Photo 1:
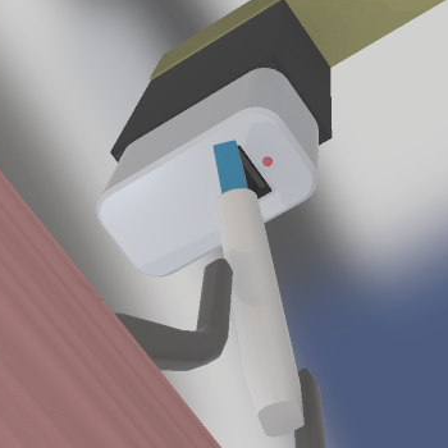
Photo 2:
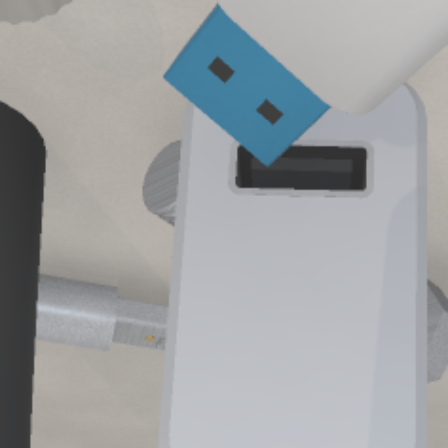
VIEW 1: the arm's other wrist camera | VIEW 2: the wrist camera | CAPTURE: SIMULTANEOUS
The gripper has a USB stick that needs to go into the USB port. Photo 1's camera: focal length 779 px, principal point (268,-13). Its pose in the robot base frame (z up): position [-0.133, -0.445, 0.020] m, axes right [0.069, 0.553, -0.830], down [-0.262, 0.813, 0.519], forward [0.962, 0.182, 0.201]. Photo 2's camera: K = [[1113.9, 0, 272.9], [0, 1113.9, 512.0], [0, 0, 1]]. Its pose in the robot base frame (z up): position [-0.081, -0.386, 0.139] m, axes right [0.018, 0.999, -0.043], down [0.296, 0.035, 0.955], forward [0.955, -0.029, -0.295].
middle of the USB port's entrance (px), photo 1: (246,173)
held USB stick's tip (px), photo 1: (229,159)
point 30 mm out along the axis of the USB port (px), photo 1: (229,261)
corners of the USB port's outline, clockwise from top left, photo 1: (219,155), (239,144), (272,190), (253,201)
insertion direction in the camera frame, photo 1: [0.07, -0.26, 0.96]
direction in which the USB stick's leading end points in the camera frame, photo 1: [-0.20, -0.66, 0.72]
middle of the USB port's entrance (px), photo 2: (301,167)
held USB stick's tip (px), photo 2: (225,108)
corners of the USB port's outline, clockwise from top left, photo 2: (237,144), (367,147), (366,191), (235,188)
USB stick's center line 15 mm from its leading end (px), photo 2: (314,10)
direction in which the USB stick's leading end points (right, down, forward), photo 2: [-0.50, 0.21, 0.84]
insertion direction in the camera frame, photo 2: [0.02, 0.30, 0.96]
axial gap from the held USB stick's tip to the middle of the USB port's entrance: 6.7 mm
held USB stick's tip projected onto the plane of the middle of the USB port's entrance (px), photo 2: (229,153)
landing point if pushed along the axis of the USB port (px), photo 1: (233,143)

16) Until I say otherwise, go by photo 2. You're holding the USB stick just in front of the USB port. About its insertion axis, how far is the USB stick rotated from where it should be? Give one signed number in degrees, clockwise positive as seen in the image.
+24°

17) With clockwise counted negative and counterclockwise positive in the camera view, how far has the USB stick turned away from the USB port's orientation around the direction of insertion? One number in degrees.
-24°

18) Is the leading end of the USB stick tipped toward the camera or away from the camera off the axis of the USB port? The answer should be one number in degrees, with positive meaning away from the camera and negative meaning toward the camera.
5

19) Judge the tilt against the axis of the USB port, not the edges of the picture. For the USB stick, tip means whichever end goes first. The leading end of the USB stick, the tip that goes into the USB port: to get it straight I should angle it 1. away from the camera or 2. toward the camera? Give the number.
2

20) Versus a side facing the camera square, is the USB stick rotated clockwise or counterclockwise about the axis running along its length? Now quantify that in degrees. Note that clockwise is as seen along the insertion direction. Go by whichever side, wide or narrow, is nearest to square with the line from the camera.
counterclockwise, 7°

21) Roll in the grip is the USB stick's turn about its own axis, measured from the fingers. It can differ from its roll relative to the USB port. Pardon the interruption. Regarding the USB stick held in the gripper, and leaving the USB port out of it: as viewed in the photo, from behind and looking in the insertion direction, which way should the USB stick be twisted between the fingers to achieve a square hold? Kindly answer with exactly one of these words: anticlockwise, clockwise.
anticlockwise

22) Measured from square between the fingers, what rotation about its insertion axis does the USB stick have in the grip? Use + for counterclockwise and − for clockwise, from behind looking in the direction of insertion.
-25°

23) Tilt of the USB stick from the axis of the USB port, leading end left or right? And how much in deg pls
left, 31°

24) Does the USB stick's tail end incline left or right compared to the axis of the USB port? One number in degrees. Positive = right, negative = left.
31

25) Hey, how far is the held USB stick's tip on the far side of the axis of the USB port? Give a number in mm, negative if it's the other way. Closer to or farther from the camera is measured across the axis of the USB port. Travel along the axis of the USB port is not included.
1.9
